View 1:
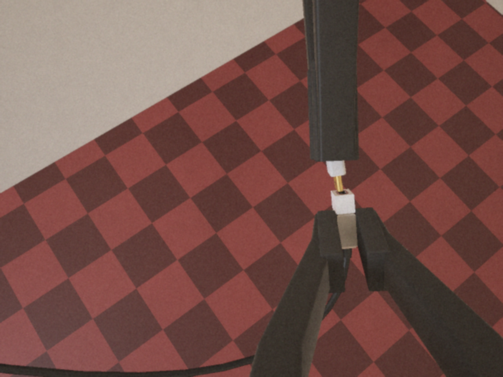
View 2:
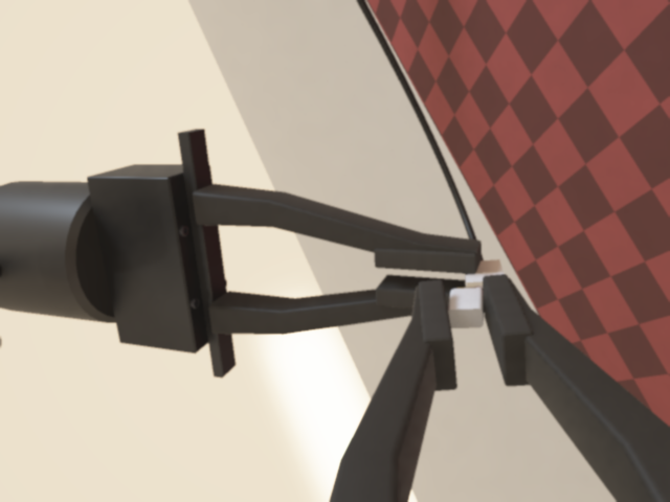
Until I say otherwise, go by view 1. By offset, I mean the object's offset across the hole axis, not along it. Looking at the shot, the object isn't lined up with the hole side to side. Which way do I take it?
Right

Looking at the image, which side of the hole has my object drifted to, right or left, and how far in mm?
Left, 1 mm

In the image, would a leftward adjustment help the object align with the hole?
No

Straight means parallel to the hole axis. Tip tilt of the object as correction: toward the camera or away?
As correction, the tip should be tilted 4° toward the camera.

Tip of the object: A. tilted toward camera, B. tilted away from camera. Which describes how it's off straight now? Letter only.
B

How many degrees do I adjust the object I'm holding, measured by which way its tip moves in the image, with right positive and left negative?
-3°

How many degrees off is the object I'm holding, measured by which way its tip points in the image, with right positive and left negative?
3°

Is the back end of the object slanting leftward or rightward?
It slants leftward.

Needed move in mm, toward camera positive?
-7 mm

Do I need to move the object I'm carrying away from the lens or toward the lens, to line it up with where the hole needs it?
I need to move it away from the lens.

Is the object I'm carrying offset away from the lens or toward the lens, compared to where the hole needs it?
It's offset toward the lens.
